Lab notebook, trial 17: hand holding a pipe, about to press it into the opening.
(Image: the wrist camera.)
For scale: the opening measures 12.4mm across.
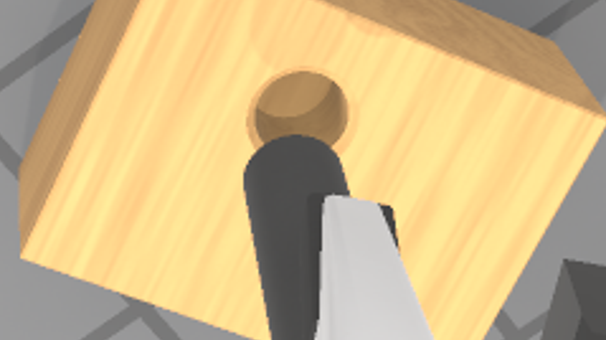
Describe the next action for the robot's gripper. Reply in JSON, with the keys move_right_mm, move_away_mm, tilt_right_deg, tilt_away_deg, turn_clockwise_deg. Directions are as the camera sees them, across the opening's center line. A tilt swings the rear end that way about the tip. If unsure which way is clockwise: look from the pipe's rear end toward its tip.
{"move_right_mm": 3.5, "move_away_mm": 1.6, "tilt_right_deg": 2, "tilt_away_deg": -4, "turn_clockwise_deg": 0}
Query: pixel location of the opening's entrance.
(303, 119)
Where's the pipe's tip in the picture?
(293, 179)
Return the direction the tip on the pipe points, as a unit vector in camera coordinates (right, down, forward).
[-0.10, -0.48, 0.87]
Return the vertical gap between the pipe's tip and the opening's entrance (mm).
18.2 mm
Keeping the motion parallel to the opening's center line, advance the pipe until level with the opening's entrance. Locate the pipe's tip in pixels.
(273, 117)
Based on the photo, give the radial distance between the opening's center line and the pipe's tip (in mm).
3.8 mm
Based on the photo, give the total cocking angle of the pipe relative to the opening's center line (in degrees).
5 deg
